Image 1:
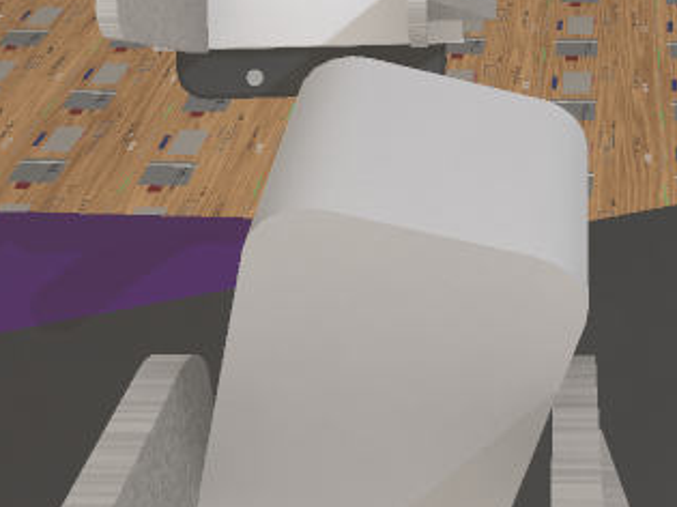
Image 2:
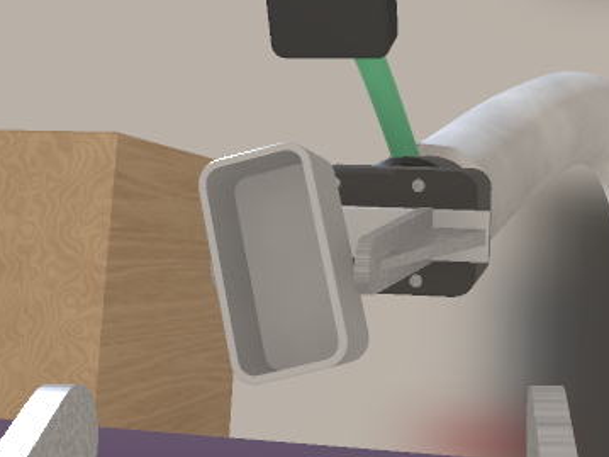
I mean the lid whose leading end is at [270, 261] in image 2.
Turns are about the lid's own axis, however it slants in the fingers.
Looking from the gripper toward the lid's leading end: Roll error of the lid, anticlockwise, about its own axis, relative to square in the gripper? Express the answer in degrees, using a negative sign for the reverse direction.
-15.9

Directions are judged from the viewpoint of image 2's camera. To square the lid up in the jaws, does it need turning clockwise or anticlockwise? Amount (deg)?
15.9° clockwise

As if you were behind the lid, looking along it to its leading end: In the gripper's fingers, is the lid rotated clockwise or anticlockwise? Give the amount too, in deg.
15.9° clockwise

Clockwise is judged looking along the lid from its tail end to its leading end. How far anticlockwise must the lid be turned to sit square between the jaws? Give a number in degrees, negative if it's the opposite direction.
15.9
